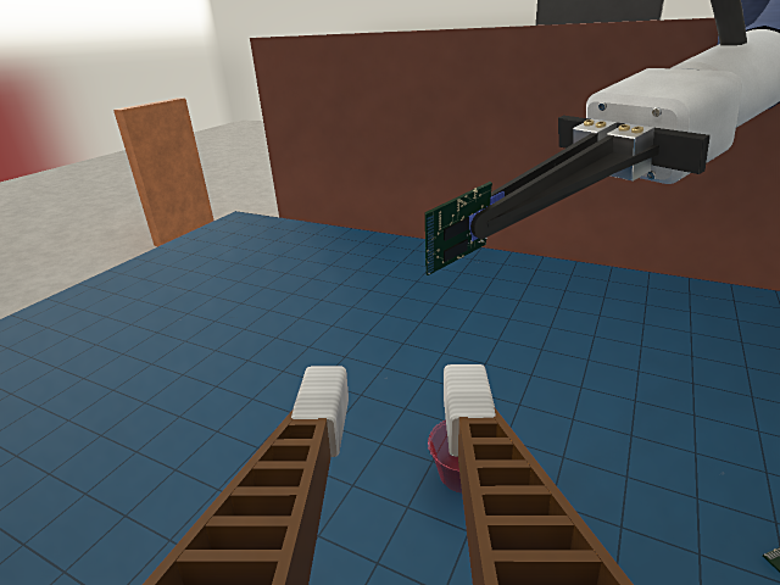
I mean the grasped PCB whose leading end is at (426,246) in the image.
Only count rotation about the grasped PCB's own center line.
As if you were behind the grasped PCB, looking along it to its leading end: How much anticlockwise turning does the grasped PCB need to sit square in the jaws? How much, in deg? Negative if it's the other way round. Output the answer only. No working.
-15
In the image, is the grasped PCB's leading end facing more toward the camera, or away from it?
toward
